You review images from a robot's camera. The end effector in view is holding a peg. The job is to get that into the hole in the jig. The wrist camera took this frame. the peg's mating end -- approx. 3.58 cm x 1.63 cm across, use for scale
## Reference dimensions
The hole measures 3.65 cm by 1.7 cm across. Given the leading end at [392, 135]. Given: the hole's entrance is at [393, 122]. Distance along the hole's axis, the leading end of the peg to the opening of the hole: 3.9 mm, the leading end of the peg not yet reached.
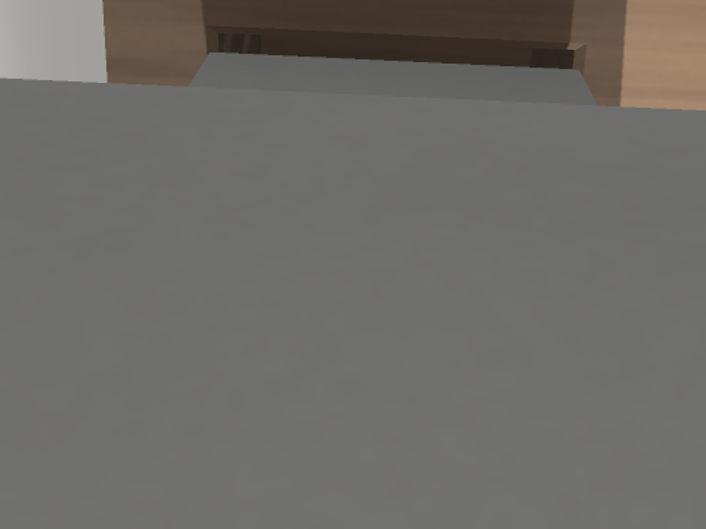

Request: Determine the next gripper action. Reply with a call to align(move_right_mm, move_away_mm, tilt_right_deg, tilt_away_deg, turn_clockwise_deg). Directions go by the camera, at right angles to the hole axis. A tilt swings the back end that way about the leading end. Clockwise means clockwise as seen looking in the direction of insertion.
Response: align(0.1, 0.1, 0, 0, 0)
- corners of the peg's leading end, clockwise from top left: [224, 61], [564, 77], [550, 204], [226, 191]
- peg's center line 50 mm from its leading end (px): [378, 448]
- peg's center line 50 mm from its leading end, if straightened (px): [378, 448]
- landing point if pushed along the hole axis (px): [393, 121]
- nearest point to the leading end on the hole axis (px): [393, 135]
